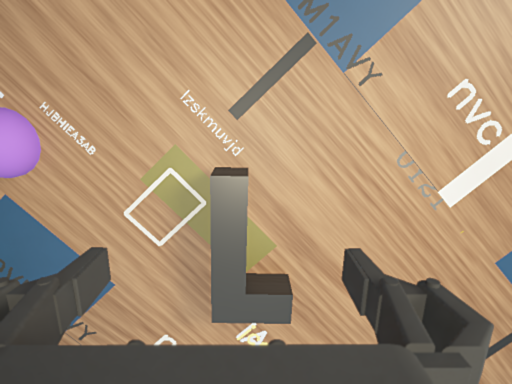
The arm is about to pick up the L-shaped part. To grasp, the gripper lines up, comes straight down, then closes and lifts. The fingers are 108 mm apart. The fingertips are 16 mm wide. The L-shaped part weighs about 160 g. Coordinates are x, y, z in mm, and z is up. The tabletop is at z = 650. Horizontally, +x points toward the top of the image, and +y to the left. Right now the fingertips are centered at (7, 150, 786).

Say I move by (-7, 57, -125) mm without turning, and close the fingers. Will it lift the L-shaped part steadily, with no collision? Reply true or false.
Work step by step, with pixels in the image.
Open fingertips: (106, 199) and (234, 200)
Their height above the table: 11 mm
Way in: a finger hits the L-shaped part at (234, 199).
Answer: false
